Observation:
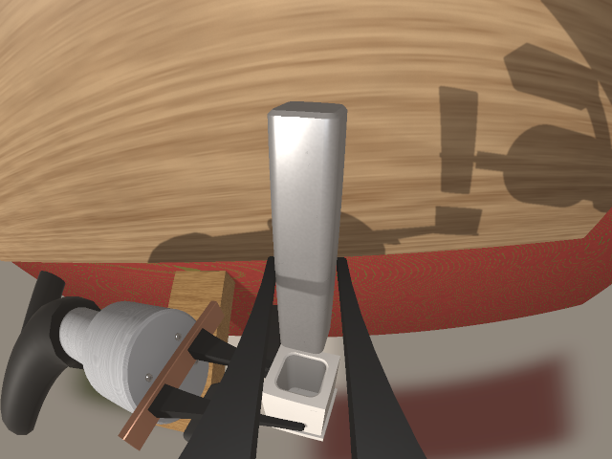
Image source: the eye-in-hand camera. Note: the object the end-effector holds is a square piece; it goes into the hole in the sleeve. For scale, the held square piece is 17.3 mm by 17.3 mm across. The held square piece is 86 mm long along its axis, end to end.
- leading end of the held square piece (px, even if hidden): [305, 335]
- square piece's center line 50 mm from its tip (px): [307, 230]
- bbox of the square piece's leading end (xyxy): [282, 318, 328, 354]
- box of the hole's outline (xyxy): [273, 352, 328, 397]
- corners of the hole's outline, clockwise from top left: [288, 352], [328, 361], [317, 397], [273, 385]
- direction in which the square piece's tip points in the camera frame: [-0.01, 0.84, 0.54]
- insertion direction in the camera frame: [-0.01, 0.84, 0.54]
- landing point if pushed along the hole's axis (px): [305, 357]
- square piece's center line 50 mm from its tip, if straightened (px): [307, 230]
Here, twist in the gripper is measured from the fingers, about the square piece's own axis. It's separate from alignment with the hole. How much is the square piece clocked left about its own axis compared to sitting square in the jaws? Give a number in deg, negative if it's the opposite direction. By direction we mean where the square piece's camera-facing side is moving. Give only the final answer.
15
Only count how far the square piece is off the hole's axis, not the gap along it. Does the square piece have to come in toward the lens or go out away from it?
in
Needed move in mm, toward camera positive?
8.6 mm
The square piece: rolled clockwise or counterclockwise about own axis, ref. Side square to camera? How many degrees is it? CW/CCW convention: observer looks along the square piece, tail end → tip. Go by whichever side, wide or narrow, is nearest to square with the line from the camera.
clockwise, 15 deg
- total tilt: 0 deg
